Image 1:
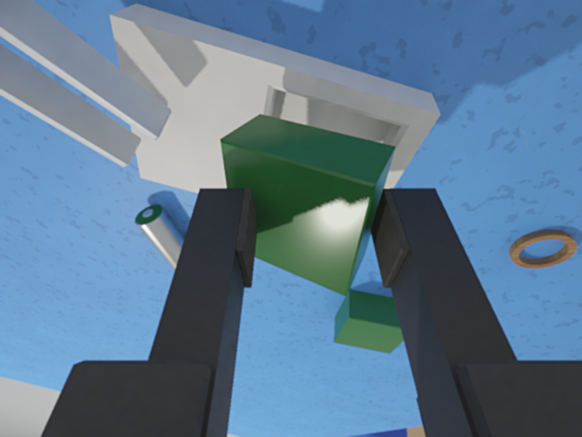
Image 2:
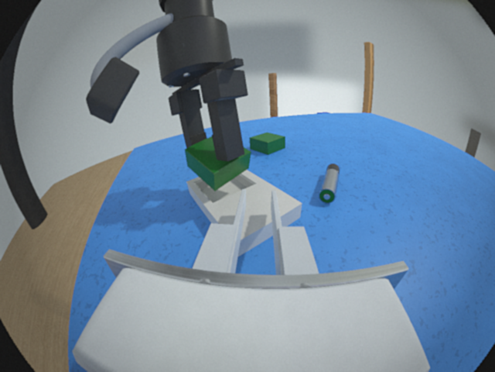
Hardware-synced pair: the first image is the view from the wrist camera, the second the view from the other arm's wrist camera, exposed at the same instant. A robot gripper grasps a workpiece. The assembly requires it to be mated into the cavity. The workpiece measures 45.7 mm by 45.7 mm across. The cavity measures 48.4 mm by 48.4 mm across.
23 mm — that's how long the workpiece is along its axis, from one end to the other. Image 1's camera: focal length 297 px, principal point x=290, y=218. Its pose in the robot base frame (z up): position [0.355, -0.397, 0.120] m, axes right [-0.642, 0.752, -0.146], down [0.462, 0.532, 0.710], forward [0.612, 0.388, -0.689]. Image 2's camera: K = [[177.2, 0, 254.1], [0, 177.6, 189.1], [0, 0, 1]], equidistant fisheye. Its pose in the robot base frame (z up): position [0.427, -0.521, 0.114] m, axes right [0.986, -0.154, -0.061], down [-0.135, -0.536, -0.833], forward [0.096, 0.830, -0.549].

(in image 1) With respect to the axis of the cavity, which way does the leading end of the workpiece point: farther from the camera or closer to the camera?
Farther

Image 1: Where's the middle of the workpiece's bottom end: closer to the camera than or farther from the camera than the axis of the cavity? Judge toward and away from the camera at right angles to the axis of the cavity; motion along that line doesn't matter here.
Closer

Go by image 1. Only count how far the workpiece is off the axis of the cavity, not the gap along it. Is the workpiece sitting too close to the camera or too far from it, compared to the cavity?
Too close

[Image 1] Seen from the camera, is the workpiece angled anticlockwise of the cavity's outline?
Yes

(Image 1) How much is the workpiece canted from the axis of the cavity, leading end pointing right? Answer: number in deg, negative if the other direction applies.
19.1

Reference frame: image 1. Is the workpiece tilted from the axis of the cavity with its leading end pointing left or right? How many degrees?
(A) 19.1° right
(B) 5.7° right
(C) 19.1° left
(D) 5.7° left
A

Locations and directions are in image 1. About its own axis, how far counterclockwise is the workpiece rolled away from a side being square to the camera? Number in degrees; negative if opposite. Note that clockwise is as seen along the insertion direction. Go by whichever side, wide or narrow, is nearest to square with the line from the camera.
26.2

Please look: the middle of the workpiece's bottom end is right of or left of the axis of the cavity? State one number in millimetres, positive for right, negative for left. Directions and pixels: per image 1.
1

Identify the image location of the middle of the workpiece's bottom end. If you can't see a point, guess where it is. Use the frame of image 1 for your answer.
x=316, y=188

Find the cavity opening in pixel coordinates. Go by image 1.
x=318, y=163

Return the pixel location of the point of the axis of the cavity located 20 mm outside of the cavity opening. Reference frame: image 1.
x=314, y=194

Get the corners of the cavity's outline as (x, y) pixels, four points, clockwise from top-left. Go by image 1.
x=272, y=90, x=401, y=128, x=352, y=216, x=254, y=190

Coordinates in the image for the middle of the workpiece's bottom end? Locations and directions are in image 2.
x=217, y=167

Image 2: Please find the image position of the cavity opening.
x=223, y=182

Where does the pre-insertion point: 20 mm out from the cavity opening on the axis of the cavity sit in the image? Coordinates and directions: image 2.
x=220, y=166

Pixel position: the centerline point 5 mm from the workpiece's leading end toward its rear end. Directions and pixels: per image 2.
x=217, y=163

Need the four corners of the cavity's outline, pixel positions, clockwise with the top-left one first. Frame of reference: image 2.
x=195, y=182, x=231, y=168, x=254, y=183, x=212, y=201

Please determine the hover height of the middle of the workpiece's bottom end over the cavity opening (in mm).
20 mm

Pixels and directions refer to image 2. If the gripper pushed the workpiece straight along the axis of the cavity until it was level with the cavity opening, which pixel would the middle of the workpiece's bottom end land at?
x=220, y=183

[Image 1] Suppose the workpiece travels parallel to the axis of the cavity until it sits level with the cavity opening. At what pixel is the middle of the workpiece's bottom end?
x=321, y=157
